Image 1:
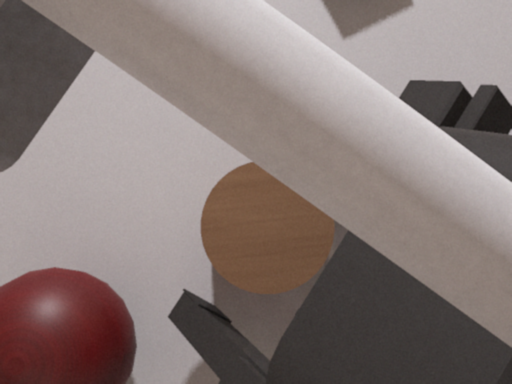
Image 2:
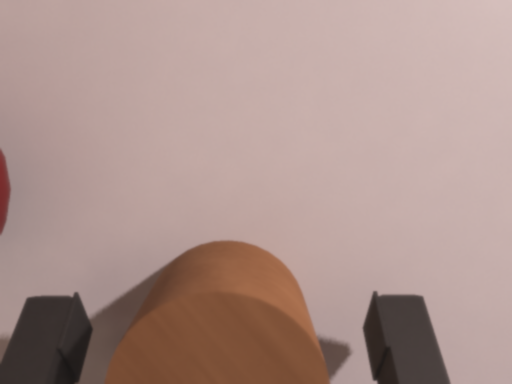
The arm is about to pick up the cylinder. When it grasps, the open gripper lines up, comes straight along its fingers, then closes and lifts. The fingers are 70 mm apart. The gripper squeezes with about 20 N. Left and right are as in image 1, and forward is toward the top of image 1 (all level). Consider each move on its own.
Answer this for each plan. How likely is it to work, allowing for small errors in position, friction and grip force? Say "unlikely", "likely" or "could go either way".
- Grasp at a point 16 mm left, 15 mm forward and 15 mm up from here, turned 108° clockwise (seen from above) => unlikely
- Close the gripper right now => likely
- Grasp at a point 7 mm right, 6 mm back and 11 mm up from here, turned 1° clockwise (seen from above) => likely
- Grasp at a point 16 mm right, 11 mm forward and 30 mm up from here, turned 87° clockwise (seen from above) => could go either way
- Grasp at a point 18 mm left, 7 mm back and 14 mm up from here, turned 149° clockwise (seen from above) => unlikely
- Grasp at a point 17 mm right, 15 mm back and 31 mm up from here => unlikely
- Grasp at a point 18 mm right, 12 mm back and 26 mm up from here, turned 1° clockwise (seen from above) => unlikely
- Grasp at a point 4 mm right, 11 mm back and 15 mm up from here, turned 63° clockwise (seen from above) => likely
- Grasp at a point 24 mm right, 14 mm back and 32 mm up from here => unlikely
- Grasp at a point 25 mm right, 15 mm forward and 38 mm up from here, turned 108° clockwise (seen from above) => unlikely
